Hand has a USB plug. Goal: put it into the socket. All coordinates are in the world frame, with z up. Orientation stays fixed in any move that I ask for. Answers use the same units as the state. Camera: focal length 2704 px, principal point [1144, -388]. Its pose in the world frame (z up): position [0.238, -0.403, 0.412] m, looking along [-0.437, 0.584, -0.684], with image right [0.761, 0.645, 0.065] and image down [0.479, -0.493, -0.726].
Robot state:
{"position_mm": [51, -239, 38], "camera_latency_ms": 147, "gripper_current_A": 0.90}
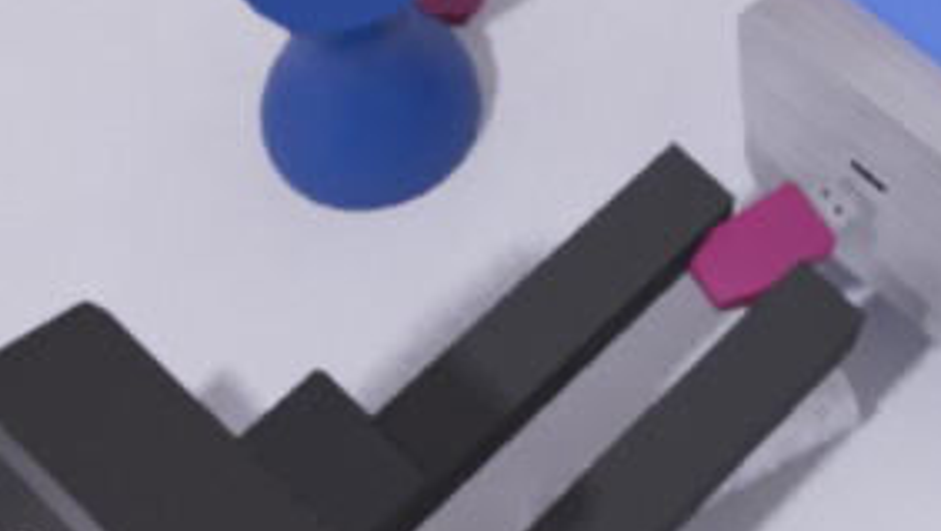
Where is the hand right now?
[51, -239, 38]
